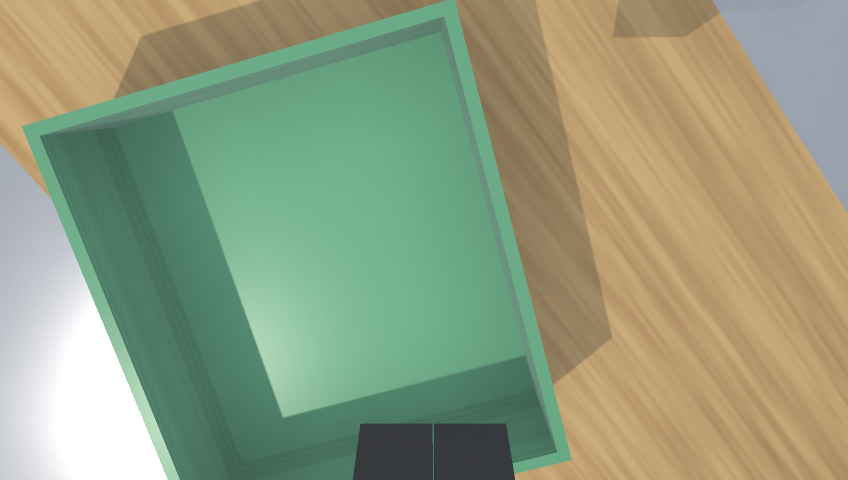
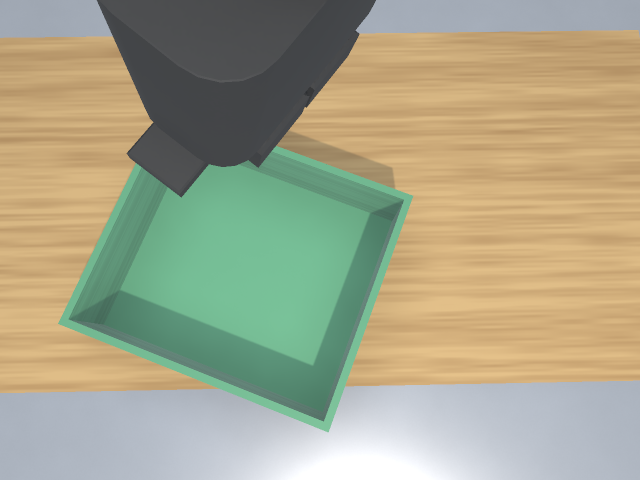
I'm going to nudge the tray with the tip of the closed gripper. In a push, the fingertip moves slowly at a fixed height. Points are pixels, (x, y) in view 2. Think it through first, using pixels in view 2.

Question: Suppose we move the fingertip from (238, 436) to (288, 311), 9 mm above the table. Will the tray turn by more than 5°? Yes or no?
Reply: Center of mass: (248, 267)
Looking along the push, its line passes 31 mm right of the center of mass.
Pushing on the right turns it counterclockwise.
Answer: Yes
